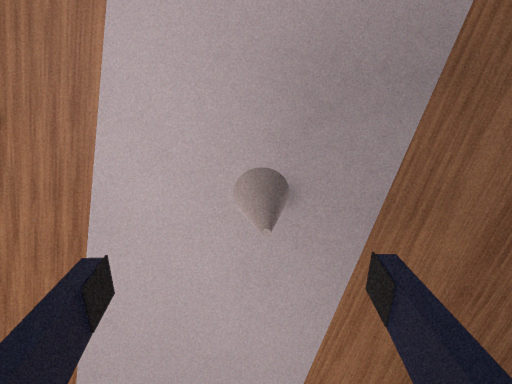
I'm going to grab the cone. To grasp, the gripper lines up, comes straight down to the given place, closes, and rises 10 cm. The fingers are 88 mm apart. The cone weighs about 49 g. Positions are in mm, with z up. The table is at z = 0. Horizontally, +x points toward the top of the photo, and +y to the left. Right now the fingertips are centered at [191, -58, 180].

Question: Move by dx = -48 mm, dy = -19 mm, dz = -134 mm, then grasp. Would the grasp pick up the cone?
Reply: Yes
